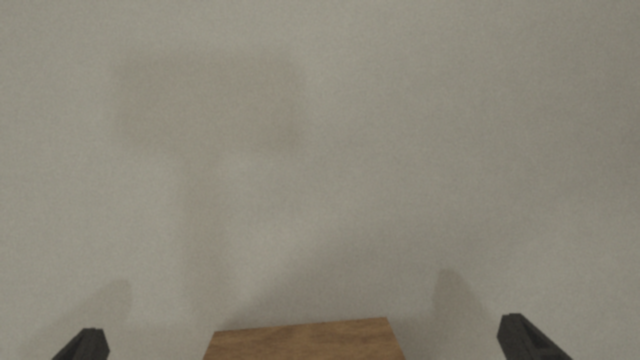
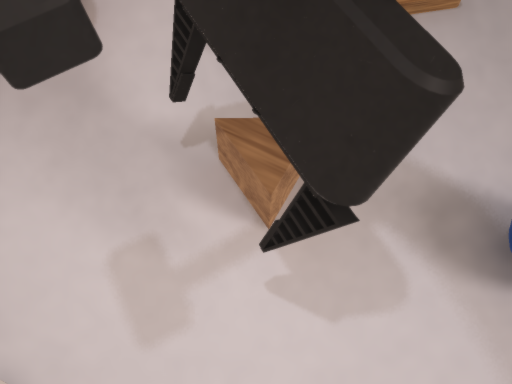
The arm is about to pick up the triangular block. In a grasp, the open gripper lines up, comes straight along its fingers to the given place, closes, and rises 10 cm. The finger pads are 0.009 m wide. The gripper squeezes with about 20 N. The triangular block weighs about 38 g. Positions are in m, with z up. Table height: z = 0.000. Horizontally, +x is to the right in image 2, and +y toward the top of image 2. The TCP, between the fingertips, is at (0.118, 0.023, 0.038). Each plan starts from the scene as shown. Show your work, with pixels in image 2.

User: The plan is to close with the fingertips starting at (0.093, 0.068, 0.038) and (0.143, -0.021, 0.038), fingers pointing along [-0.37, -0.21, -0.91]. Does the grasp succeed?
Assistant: Open fingertips: (179, 102) and (264, 242)
Their height above the table: 0.038 m
Way in: clear.
Between the pads: nothing. They close 0.005 m to the side of it.
Answer: No.

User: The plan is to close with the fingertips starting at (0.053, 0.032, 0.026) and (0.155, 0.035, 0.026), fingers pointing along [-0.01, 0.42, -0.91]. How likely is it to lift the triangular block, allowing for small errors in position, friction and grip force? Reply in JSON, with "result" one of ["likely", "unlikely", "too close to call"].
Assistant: Open fingertips: (107, 164) and (284, 161)
Their height above the table: 0.026 m
Way in: a finger hits the triangular block at (289, 164).
Answer: {"result": "unlikely"}
